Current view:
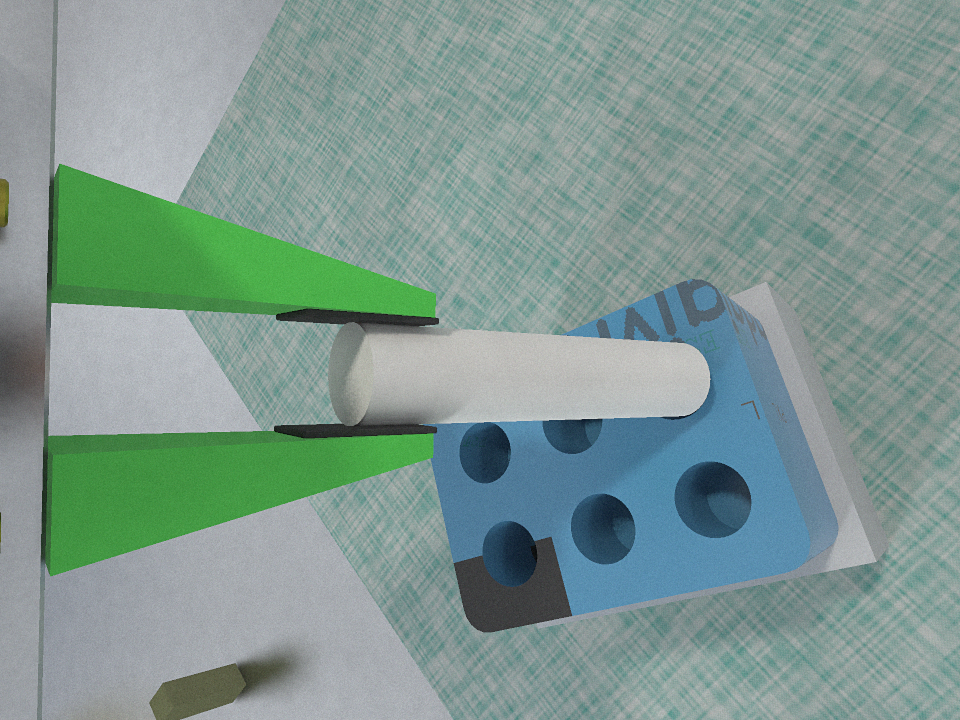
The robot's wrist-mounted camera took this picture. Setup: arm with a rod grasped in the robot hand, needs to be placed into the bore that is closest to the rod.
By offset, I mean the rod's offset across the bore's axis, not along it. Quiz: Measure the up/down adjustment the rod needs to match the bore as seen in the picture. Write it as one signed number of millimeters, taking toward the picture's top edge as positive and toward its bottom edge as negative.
-1.3 mm

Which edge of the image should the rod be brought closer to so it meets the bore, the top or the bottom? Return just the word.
bottom

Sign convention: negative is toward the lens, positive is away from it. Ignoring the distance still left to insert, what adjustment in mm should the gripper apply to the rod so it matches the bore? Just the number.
2.6

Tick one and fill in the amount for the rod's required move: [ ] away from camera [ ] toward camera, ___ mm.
Away from camera, 2.6 mm

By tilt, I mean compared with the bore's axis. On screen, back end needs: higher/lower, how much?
Higher, 11°

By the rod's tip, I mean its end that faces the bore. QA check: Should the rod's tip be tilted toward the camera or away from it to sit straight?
The tip should be tilted 18° away from the camera.
